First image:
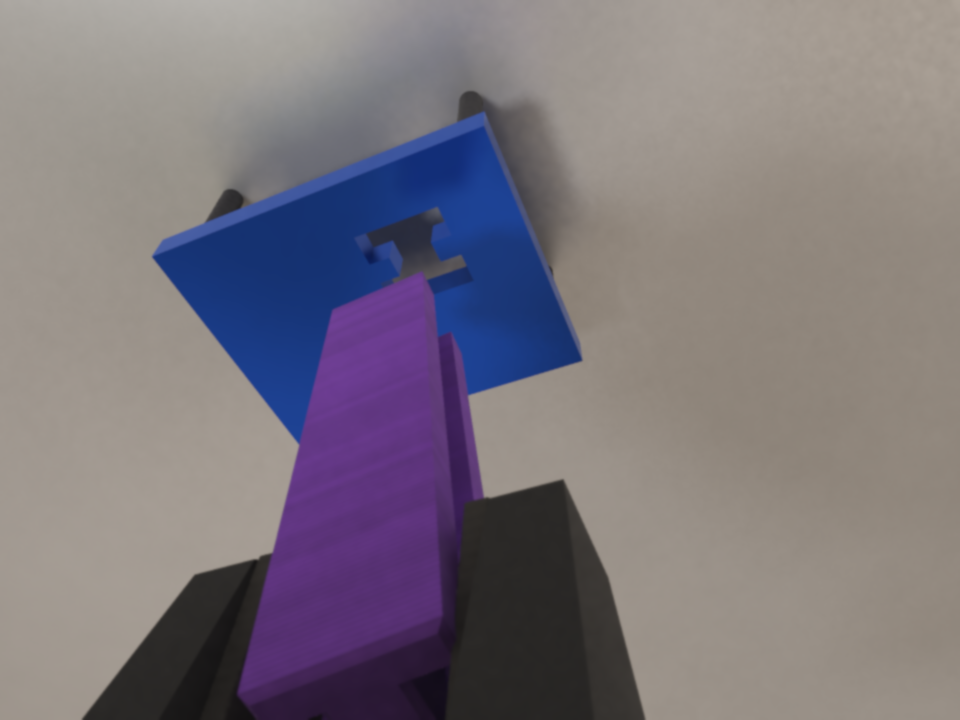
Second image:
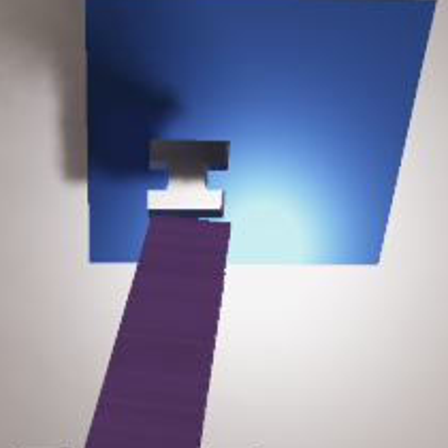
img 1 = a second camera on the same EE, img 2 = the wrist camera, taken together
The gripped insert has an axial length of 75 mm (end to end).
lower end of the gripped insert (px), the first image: [398, 330]
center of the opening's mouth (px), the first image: [415, 259]
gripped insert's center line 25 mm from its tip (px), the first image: [396, 403]
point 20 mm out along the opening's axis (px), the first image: [406, 320]
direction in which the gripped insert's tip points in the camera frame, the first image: [-0.09, -0.41, 0.91]
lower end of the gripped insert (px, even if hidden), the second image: [189, 251]
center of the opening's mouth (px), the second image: [187, 180]
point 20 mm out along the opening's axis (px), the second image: [195, 211]
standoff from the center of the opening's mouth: 29.7 mm
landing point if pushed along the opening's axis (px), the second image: [178, 201]
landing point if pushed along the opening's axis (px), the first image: [413, 237]

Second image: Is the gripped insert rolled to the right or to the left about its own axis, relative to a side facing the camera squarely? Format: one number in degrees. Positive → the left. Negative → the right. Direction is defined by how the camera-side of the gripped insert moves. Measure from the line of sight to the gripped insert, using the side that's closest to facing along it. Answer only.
7

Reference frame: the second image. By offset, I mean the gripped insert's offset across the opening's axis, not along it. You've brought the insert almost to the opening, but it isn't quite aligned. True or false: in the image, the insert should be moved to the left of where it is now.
False

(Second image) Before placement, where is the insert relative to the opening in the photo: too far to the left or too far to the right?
It's too far to the left.

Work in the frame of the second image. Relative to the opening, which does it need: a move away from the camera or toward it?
toward

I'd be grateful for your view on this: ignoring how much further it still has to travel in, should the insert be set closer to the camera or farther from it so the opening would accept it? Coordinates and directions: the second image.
closer

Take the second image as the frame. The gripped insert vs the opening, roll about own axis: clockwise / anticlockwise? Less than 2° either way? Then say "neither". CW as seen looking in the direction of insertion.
neither

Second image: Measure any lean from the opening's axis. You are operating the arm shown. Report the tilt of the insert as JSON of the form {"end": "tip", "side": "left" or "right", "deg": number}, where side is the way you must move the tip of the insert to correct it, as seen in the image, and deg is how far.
{"end": "tip", "side": "left", "deg": 13}

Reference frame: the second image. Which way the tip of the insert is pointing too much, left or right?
It points too much to the right.

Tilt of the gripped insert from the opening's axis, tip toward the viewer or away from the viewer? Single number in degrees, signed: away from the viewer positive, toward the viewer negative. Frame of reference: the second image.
-8

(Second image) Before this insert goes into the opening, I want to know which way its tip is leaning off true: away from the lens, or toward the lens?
Toward the lens
